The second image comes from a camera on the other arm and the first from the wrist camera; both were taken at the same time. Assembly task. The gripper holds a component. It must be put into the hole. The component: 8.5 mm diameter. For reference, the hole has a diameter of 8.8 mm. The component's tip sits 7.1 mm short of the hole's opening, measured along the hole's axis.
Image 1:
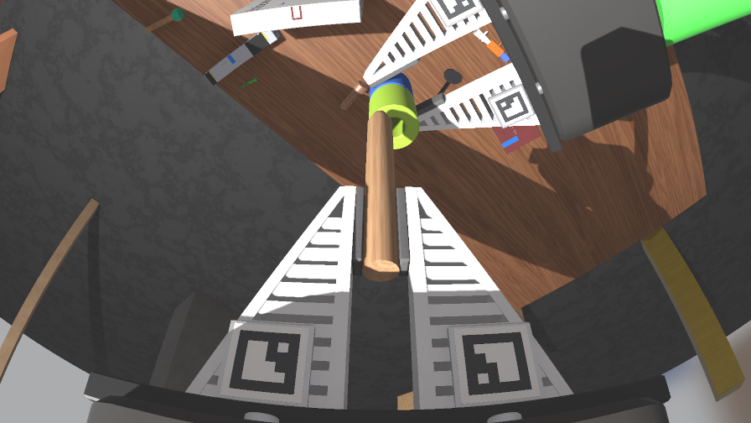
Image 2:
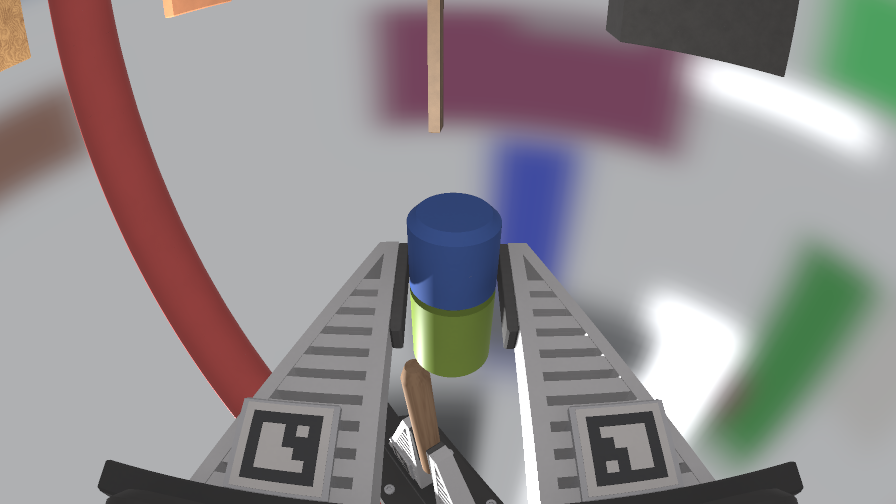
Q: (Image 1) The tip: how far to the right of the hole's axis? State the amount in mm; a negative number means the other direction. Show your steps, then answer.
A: Tip at (379, 116), hole at (394, 128)
Gap along the axis ≈ 7.1 mm
Pushed straight in, it lands at (379, 107)
Its miss has a component of 13.2 px left
Scale that way ≈ 2.64 px/mm
Offset = 13.2 / 2.64 = 5.0 mm
Answer: -5.0

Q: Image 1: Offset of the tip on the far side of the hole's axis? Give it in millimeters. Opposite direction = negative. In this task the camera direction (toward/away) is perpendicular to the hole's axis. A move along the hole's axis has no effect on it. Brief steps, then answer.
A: Image 1: tip at (379, 116), hole at (394, 128)
Image 2: tip at (413, 366), hole at (451, 348)
Let g be the gap along the axis, d the offset away from image 1's camera, and s the offset to the right in image 1
s ≈ -5.0 mm
In image 1 it looks -4.7 mm out along the axis: 0.47 g + 0.88 d + 0.03 s = -4.7
In image 2 it looks 5.1 mm out along the axis: 0.66 g - 0.4 d + 0.64 s = 5.1
Solving: g = 7.1 mm, d = -9.0 mm
Answer: -9.0

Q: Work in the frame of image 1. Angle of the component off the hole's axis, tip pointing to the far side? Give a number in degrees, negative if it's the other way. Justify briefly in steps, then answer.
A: If it were straight, the component would be seen about 26° from end-on
It's seen about 31° from end-on
Its back end leans 31 - 26 = 5° to the far side, so its tip points to the near side
Answer: -5
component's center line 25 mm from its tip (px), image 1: (380, 158)
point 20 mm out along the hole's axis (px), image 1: (396, 155)
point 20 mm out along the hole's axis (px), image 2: (450, 393)
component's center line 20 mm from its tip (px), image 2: (420, 404)
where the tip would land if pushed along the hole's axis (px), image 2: (412, 349)

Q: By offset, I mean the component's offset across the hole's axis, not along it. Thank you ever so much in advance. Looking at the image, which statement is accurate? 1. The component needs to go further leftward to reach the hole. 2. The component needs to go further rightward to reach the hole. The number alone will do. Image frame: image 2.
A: 2
